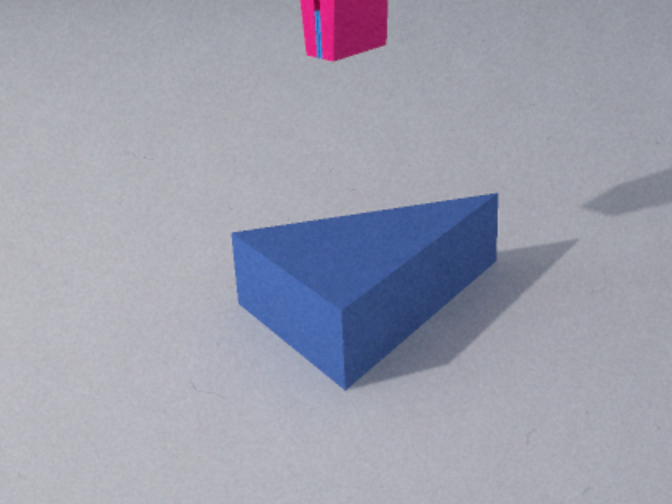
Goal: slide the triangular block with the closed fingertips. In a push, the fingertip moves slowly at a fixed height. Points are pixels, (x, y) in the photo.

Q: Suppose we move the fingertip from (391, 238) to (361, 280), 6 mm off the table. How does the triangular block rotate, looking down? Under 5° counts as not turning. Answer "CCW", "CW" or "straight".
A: straight
